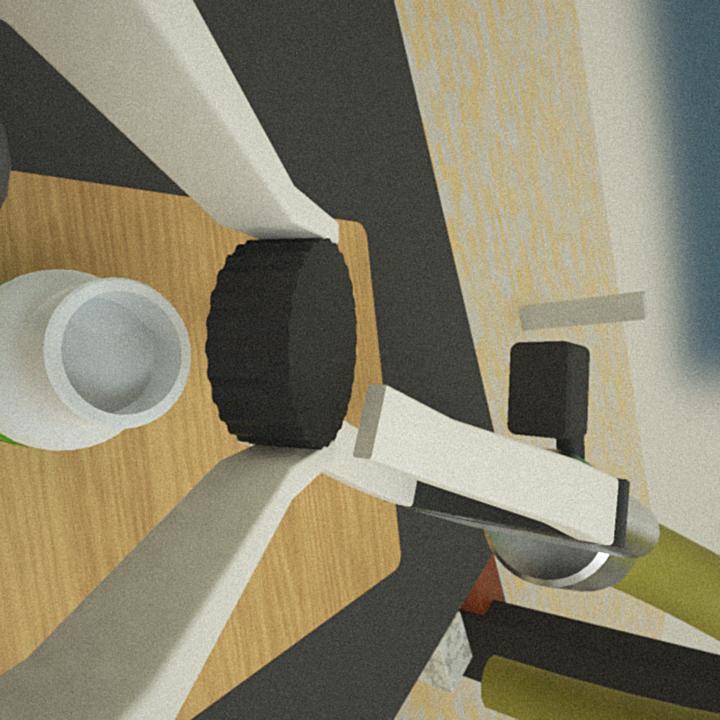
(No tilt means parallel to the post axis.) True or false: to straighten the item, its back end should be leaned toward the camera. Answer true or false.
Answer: true
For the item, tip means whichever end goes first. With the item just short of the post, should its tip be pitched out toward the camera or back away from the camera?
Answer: Back away from the camera
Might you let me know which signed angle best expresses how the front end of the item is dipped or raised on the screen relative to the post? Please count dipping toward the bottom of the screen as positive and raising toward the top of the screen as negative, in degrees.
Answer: -7.4°
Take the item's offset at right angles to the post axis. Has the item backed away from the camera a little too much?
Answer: Yes
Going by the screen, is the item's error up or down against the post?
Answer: The error is down on the screen.
